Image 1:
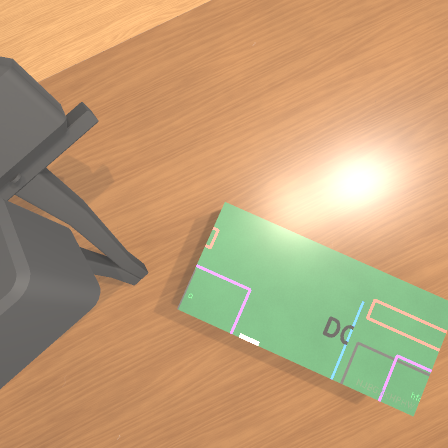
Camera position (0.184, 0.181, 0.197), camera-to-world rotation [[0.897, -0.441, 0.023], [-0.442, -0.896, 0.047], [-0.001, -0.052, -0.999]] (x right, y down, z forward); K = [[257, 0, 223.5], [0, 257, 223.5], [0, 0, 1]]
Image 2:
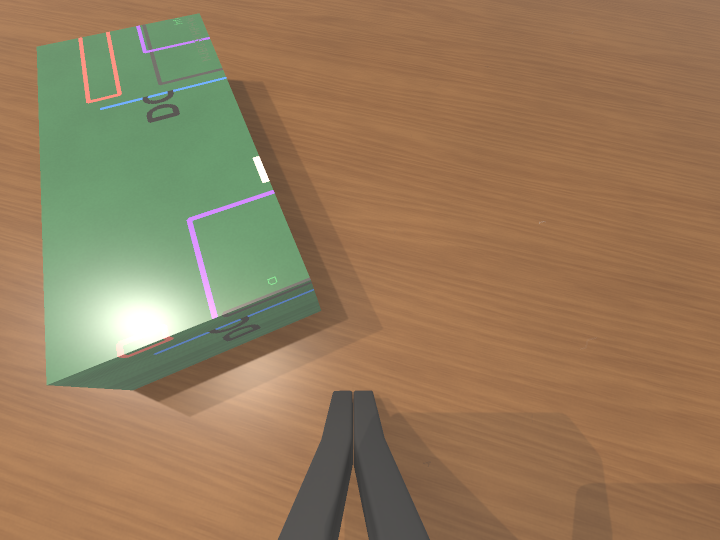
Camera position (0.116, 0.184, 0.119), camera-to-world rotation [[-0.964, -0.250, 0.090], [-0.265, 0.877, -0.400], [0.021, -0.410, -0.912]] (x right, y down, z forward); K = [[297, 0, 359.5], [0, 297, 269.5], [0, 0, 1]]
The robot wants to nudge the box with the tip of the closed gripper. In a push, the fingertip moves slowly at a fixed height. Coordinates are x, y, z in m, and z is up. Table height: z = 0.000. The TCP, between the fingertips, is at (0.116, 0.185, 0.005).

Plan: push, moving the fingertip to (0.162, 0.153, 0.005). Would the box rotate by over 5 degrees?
No

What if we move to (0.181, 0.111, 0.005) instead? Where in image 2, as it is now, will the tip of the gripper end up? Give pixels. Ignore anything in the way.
(261, 197)

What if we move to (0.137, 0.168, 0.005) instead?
(312, 342)

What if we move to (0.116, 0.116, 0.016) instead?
(399, 226)

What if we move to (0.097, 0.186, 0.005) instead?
(404, 425)
